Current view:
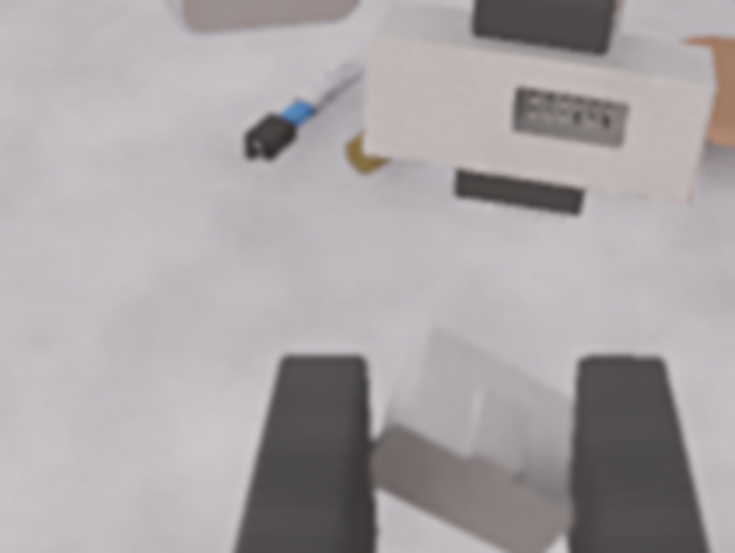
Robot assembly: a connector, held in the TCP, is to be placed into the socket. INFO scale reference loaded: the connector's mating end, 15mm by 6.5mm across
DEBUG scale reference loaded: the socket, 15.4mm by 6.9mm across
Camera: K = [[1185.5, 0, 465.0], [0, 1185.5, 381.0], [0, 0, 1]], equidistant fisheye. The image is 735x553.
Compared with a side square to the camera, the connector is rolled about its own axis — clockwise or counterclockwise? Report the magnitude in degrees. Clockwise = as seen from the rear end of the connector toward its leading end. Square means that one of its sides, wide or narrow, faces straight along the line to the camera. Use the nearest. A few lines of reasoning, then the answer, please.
Across its leading end, its midline runs from [412, 345] to [559, 423]
Square to the camera, that would run from [403, 370] to [571, 400]
So it's rolled about 22° clockwise
Answer: clockwise, 22°
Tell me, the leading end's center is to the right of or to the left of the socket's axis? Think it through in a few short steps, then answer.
Leading end at [487, 385], socket at [569, 117]
Gap along the axis ≈ 62.8 mm
Pushed straight in, it lands at [545, 107]
Its miss has a component of 25.8 px left
Scale that way ≈ 7.53 px/mm
Offset = 25.8 / 7.53 = 3.4 mm
Answer: left
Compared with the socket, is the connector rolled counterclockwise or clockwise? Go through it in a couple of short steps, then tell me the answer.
Across its leading end, its midline runs from [412, 345] to [559, 423]
Matched to the socket, that would run from [403, 372] to [571, 398]
So it's rolled about 24° clockwise
Answer: clockwise
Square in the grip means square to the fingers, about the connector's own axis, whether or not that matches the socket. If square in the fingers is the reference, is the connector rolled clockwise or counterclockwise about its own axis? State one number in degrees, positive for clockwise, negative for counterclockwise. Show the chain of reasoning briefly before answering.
Across its leading end, its midline runs from [412, 345] to [559, 423]
Square in the fingers, that would run from [402, 379] to [572, 391]
So it's rolled about 30° clockwise
Answer: 30
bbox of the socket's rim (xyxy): [509, 85, 631, 150]
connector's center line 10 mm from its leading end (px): [474, 457]
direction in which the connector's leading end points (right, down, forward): [0.12, -0.59, 0.80]
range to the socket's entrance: 15.9 cm
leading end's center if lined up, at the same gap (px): [524, 400]
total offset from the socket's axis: 3.5 mm
